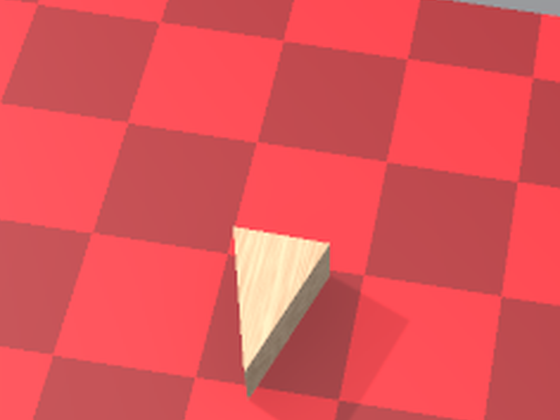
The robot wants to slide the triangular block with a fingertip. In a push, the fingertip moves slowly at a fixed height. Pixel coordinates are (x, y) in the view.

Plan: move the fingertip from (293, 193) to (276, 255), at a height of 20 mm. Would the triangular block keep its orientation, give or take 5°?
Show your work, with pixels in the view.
In the view, it goes mostly down.
The center of mass is at (270, 294). Projected to the push's height, it's at (270, 284).
The push's line passes through the center of mass.
Pushing down, through the center of mass, slides it with almost no turn.
Answer: Yes
